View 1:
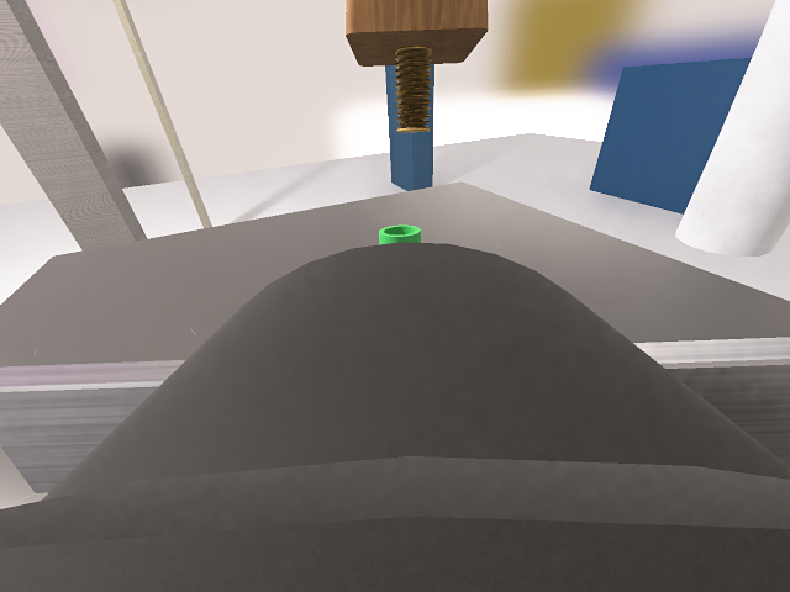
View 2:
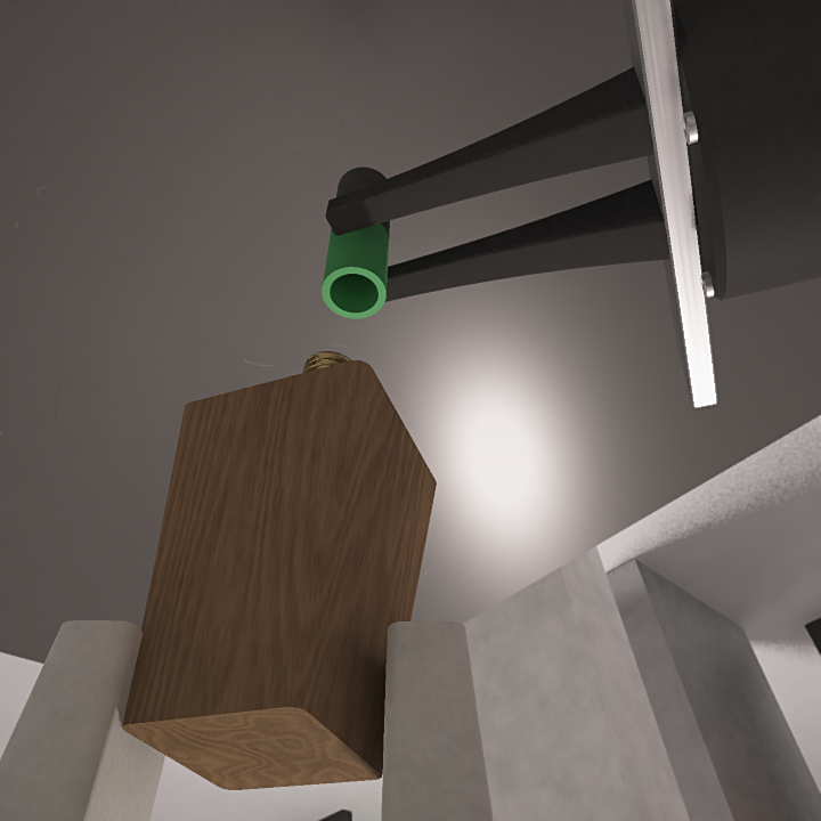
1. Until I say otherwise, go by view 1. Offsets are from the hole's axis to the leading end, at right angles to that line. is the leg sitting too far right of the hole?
yes
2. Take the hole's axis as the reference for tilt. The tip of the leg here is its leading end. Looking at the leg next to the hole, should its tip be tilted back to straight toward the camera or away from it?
Its tip should be tilted back away from the camera.
